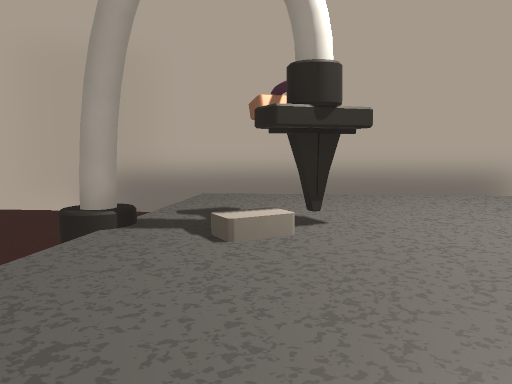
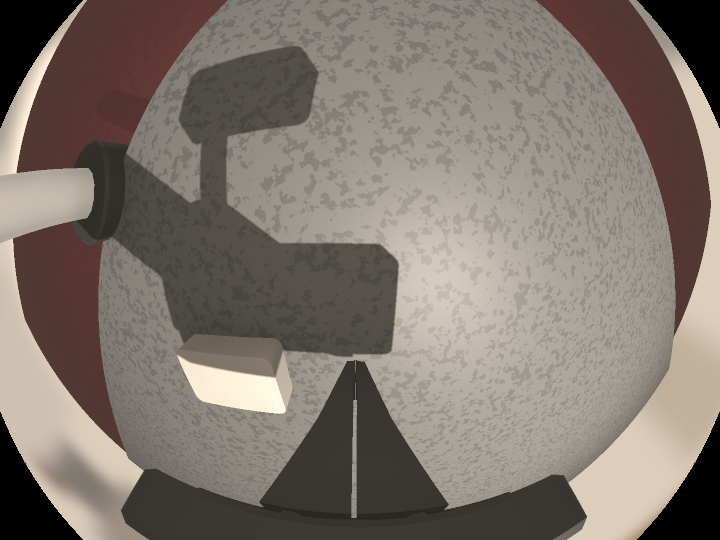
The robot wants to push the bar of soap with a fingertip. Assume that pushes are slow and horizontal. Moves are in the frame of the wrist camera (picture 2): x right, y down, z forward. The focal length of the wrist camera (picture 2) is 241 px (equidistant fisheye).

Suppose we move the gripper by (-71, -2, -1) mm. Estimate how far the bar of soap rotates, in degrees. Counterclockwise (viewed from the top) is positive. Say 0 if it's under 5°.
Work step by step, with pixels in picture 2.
The push goes from (355, 369) to (244, 360).
In picture 2, it goes mostly left.
The center of mass is at (233, 373). Projected to the push's height, it's at (231, 378).
The push's line passes above the center of mass.
Pushing left, above the center of mass, turns it counterclockwise.
Answer: 12

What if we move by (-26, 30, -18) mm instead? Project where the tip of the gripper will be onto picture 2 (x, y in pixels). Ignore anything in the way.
(310, 423)

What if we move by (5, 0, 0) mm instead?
(364, 369)

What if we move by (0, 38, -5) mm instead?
(355, 423)
